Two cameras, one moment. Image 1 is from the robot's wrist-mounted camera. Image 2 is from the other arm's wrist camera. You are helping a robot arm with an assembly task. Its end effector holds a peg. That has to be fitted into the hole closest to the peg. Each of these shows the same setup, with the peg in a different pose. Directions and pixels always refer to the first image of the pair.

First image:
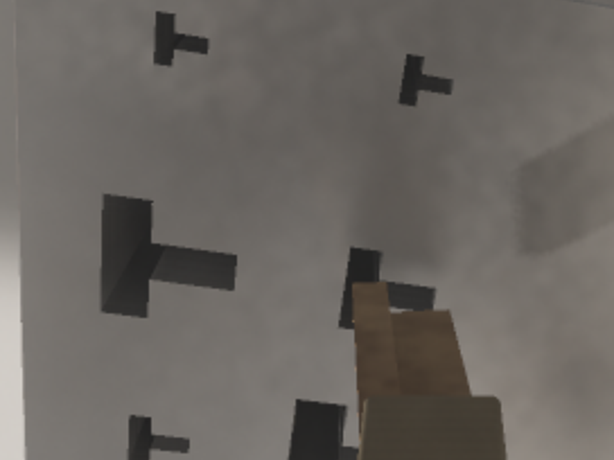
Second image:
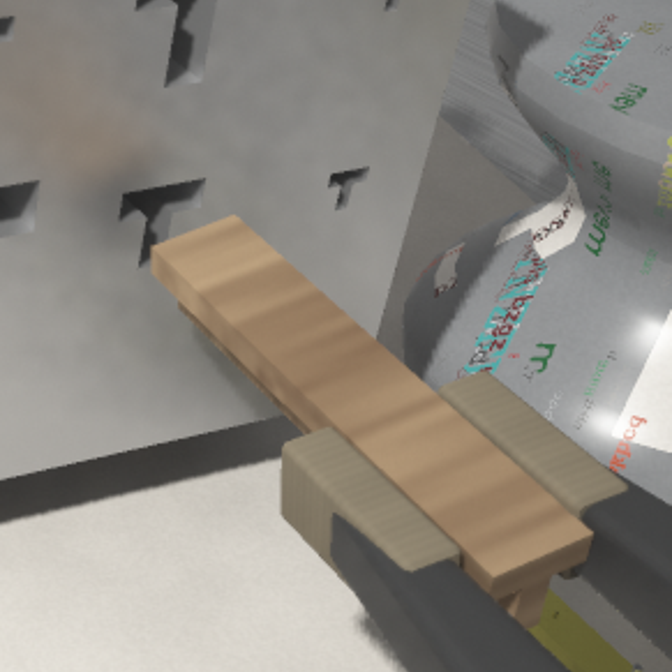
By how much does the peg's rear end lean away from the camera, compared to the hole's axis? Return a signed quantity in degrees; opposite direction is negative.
-1.9
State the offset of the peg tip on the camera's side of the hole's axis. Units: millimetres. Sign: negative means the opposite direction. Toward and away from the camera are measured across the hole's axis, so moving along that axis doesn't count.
0.1
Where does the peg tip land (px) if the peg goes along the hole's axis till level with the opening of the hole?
(401, 293)

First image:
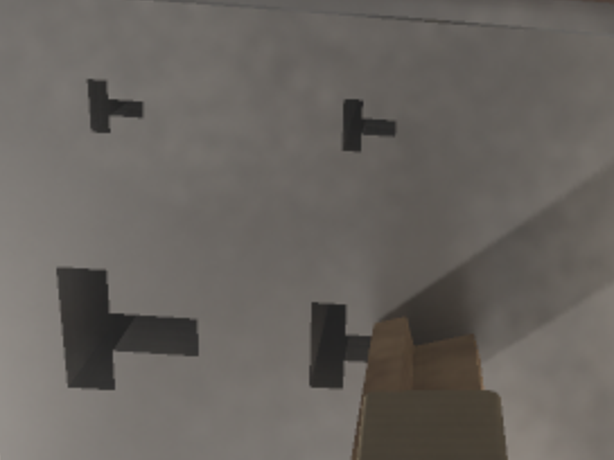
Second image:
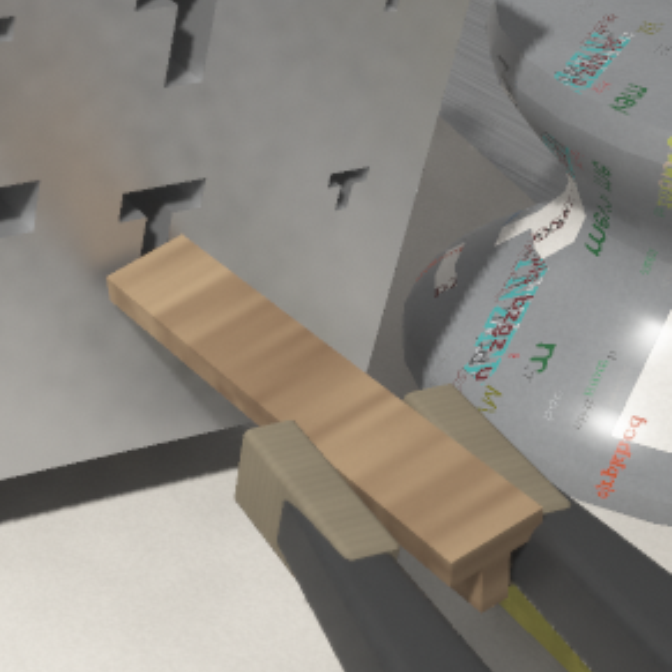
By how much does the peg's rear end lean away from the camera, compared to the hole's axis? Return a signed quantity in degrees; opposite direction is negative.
-5.4
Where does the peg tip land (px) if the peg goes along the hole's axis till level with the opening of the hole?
(431, 353)

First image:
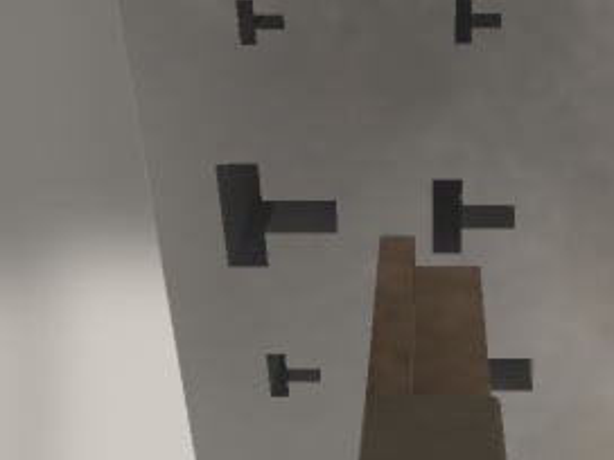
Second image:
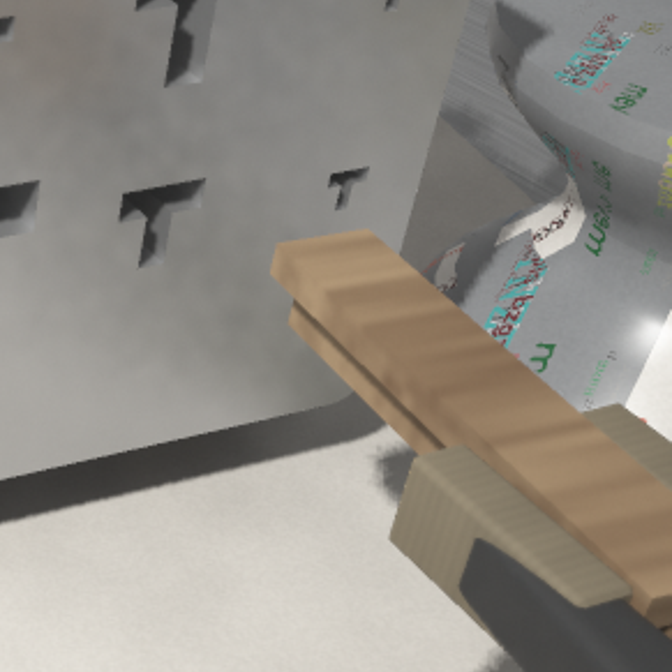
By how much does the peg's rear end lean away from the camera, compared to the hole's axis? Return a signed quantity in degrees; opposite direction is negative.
2.7
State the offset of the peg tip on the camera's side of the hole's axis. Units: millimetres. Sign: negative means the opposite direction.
4.8
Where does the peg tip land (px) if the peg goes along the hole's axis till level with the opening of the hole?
(430, 190)

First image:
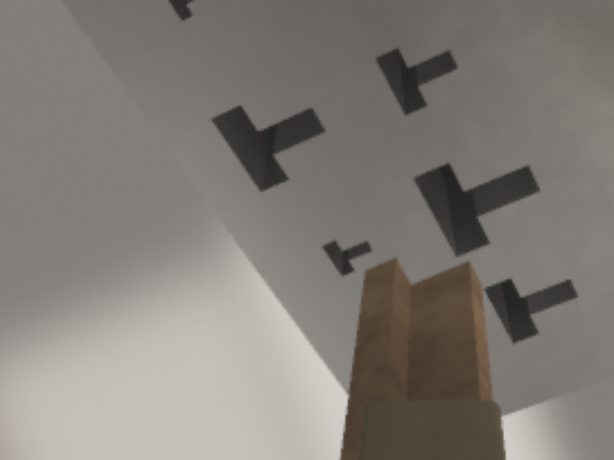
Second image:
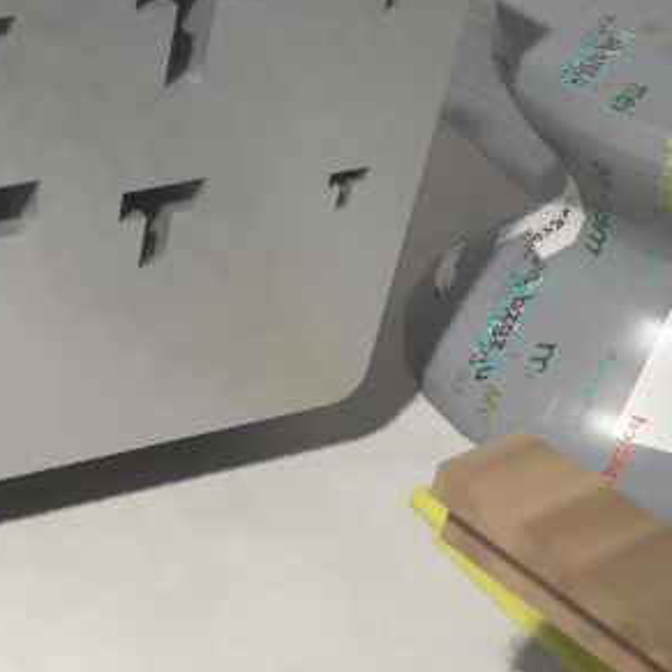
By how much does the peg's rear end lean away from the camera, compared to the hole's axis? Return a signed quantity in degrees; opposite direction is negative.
-9.4
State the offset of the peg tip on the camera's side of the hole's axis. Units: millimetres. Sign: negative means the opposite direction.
-0.4
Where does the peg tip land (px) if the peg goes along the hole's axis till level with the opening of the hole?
(409, 77)
